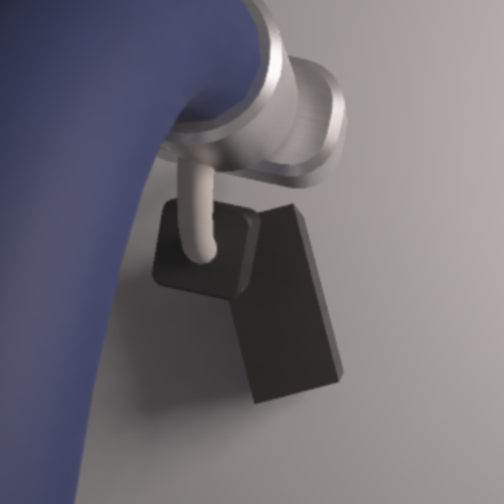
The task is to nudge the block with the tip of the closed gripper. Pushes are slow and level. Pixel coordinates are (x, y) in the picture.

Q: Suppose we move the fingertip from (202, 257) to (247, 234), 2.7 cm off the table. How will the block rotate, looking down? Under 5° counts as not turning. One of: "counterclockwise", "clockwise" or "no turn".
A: clockwise

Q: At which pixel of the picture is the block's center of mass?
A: (281, 303)

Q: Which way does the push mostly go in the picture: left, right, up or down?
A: right
